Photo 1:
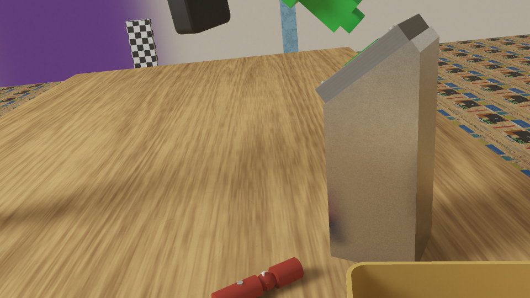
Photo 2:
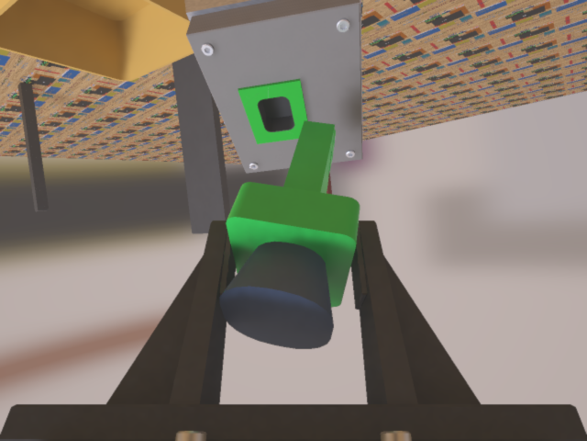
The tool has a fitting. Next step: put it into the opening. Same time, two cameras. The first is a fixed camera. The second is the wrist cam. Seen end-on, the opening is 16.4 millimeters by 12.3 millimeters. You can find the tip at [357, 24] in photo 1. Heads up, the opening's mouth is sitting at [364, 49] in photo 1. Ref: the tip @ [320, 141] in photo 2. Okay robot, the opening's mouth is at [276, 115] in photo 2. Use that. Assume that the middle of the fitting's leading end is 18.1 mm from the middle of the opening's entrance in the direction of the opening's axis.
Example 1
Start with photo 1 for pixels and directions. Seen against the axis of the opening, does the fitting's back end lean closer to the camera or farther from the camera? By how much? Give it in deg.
Closer, 7°

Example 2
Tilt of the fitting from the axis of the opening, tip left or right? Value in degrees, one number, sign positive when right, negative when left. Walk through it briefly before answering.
Tip at [357, 24]
20 mm back along its center line: [336, 5]
If it were straight, that would be at [340, 1]
The difference has a component of 5.8 px left
At about 1.5 px/mm, that's 5.8 / 1.5 = 3.9 mm
Its back end leans asin(3.9 / 20) = 11° that way, so its tip points right
Answer: +11

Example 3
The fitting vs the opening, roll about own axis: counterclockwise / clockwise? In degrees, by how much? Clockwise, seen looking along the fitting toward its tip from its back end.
Clockwise, 10°

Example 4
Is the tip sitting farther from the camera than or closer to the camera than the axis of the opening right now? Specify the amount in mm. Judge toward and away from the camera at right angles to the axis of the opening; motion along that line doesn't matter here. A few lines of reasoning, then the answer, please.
Photo 1: tip at [357, 24], opening at [364, 49]
Photo 2: tip at [320, 141], opening at [276, 115]
Let g be the gap along the axis, d the offset away from photo 1's camera, and s the offset to the right in photo 1
s ≈ 5.7 mm
In photo 1 it looks 17.2 mm out along the axis: 1.0 g - 0.05 d = 17.2
In photo 2 it looks 16.3 mm across the axis (right is positive): 0.83 d + 0.56 s = 16.3
Solving: g = 18.0 mm, d = 15.8 mm
Answer: Farther, 15.8 mm

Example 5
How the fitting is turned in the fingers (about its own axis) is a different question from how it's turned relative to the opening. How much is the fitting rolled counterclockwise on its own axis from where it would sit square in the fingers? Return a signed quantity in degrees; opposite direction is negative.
-1
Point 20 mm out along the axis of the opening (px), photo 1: [347, 25]
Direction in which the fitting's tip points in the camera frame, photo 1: [0.75, 0.66, 0.05]
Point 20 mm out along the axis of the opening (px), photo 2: [275, 151]
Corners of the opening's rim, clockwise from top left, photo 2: [256, 100], [287, 95], [295, 128], [266, 132]
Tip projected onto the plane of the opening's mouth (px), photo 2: [318, 109]
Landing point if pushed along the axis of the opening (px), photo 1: [372, 45]
